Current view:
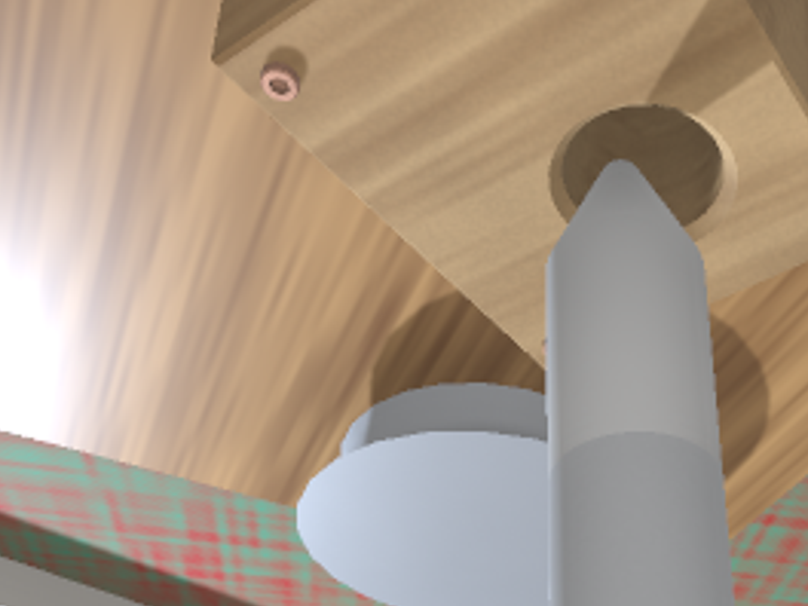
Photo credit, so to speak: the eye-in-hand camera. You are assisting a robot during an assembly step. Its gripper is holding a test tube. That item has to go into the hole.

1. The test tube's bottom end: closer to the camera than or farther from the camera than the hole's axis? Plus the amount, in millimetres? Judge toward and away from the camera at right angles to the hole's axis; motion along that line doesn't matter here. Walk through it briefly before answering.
Tip at (620, 175), hole at (643, 184)
Gap along the axis ≈ 3.0 mm
Pushed straight in, it lands at (620, 158)
Its miss has a component of 25.8 px closer to the camera
Scale that way ≈ 6.33 px/mm
Offset = 25.8 / 6.33 = 4.1 mm
=> 4.1 mm closer
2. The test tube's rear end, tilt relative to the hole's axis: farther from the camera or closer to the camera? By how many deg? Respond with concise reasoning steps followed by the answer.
If it were straight, the test tube would be seen about 43° from end-on
It's seen about 40° from end-on
Its rear end leans 43 - 40 = 3° closer to the camera, so its tip points farther from the camera
=> 3 degrees closer
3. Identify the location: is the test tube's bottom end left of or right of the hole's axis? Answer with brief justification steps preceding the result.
Tip at (620, 175), hole at (643, 184)
Gap along the axis ≈ 3.0 mm
Pushed straight in, it lands at (620, 158)
Its miss has a component of 22.8 px left
Scale that way ≈ 7.86 px/mm
Offset = 22.8 / 7.86 = 2.9 mm
=> left
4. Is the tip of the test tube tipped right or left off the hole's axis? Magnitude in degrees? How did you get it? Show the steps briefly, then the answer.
Tip at (620, 175)
50 mm back along its center line: (636, 507)
If it were straight, that would be at (622, 517)
The difference has a component of 14.4 px right
At about 9.3 px/mm, that's 14.4 / 9.3 = 1.5 mm
Its rear end leans asin(1.5 / 50) = 2° that way, so its tip points left
=> 2 degrees left
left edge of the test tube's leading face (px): (601, 176)
